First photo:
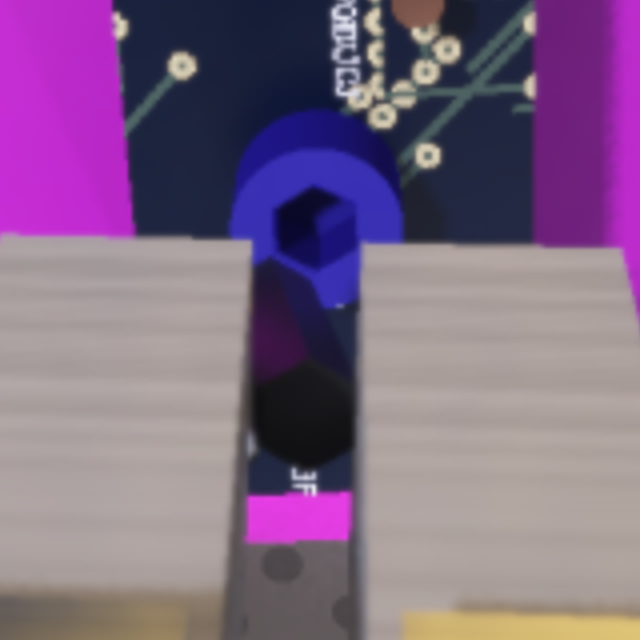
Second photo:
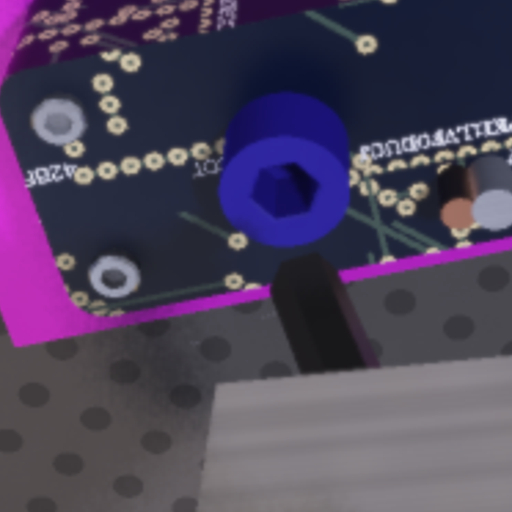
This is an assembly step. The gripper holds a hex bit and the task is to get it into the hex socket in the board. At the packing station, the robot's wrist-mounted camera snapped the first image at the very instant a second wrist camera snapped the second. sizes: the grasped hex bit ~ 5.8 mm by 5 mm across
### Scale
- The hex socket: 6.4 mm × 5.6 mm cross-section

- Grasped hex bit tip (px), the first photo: (269, 301)
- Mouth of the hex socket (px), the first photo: (316, 230)
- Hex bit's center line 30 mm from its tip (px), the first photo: (302, 399)
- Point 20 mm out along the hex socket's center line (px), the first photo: (312, 353)
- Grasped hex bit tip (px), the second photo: (302, 277)
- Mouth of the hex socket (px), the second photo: (284, 192)
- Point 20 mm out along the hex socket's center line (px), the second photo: (280, 331)
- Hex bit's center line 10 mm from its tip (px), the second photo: (335, 358)
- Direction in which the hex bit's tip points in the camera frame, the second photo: [-0.31, -0.47, 0.83]
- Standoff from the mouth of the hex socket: 17.1 mm
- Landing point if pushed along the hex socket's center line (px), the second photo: (303, 164)
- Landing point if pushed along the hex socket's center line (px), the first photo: (277, 200)

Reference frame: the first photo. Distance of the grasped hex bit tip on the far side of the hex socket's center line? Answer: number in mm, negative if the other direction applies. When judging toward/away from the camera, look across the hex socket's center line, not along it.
-2.1

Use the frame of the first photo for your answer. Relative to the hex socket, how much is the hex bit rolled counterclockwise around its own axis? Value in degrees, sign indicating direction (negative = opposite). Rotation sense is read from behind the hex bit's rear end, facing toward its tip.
-5

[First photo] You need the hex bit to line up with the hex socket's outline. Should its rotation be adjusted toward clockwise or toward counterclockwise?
It should be adjusted toward counterclockwise.

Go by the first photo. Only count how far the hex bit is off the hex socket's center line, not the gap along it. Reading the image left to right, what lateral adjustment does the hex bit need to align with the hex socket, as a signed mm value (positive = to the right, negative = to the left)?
+2.8 mm

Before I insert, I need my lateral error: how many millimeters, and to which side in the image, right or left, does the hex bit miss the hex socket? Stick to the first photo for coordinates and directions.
2.8 mm, left

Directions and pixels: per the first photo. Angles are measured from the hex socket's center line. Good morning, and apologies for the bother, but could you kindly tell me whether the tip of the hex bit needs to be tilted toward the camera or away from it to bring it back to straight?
Toward

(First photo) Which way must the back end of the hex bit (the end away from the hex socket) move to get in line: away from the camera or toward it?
Away from the camera

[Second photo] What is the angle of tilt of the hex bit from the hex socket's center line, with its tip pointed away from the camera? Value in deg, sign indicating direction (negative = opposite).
-2
